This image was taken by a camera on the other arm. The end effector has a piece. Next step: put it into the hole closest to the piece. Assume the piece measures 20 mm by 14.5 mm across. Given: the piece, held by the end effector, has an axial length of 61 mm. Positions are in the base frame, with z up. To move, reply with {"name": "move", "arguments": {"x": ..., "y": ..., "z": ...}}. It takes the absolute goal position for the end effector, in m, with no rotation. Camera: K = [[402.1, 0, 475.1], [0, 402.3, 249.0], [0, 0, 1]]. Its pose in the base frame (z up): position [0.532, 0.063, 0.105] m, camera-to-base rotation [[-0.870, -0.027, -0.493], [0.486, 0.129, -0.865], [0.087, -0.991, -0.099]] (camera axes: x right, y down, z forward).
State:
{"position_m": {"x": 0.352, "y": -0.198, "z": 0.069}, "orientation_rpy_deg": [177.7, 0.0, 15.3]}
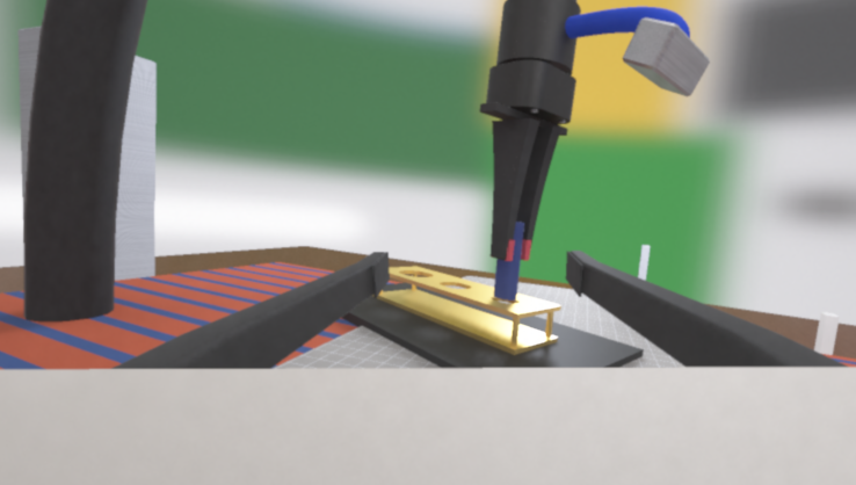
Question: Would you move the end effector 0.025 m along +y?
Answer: {"name": "move", "arguments": {"x": 0.352, "y": -0.173, "z": 0.069}}

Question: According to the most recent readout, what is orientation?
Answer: [177.7, 0.0, 15.3]
